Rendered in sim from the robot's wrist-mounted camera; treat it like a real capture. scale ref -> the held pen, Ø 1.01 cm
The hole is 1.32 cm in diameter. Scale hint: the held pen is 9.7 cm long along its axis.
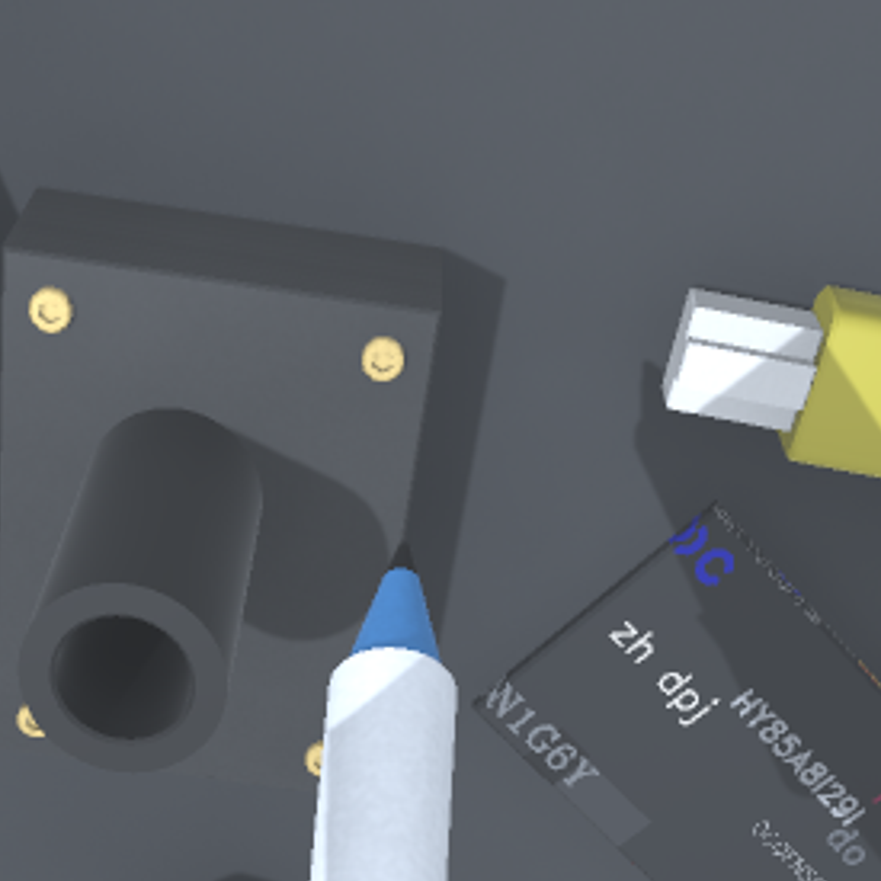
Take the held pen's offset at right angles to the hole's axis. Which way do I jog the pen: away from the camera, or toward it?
away
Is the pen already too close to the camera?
Yes
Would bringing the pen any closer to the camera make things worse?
Yes
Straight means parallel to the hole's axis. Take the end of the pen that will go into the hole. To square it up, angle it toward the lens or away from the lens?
Away from the lens
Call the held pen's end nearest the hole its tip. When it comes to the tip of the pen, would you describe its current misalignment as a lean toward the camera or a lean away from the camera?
Toward
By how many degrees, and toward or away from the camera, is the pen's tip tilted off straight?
21 degrees, toward the camera.
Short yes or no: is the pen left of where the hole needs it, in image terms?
No
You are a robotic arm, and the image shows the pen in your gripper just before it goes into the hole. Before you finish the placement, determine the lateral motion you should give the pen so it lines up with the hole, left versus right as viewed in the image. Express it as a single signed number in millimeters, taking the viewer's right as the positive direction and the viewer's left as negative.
-22.4 mm
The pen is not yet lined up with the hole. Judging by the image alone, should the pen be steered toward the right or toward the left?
Toward the left
